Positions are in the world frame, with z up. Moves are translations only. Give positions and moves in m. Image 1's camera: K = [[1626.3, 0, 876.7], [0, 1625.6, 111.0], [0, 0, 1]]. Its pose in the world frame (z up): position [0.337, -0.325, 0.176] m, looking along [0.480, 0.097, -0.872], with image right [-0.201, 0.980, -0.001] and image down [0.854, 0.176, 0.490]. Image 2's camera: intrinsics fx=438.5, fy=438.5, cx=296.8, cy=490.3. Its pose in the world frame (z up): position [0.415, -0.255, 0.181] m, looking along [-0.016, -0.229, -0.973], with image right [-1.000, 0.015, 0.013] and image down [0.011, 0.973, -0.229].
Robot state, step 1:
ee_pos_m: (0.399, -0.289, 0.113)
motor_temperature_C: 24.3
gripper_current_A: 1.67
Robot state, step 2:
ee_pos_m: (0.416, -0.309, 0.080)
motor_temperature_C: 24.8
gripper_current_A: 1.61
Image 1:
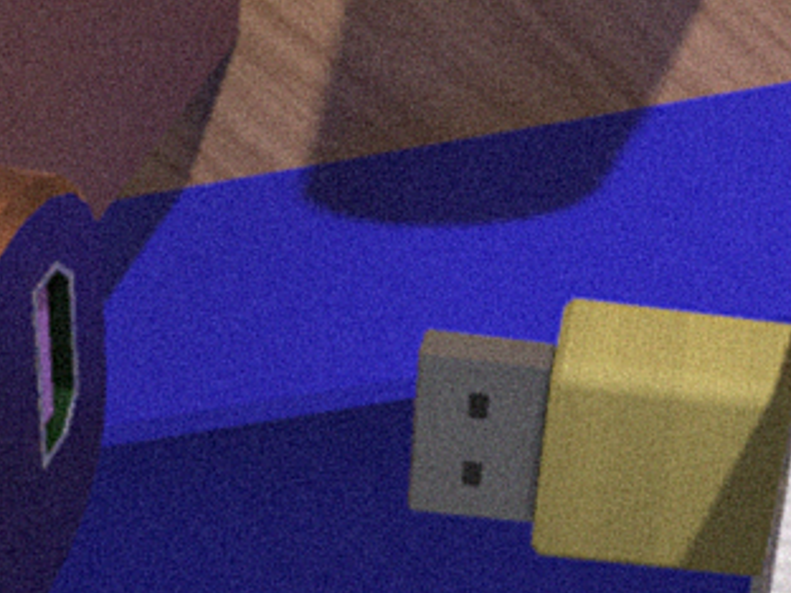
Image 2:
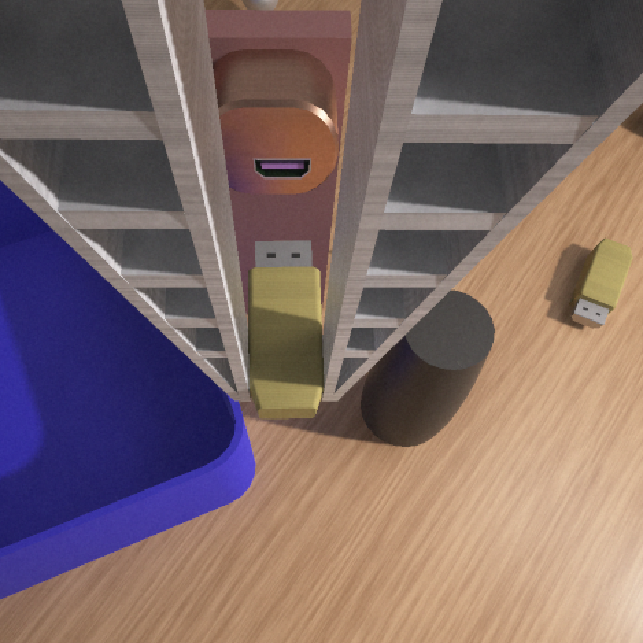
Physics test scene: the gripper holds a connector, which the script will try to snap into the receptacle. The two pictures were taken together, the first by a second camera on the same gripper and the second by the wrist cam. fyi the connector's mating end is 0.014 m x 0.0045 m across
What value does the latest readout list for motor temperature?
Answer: 24.8 C
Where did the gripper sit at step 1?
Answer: (0.399, -0.289, 0.113)
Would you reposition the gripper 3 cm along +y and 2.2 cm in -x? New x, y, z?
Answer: (0.394, -0.279, 0.080)
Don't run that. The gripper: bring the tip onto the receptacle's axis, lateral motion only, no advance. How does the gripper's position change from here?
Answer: (0.000, 0.000, 0.000)
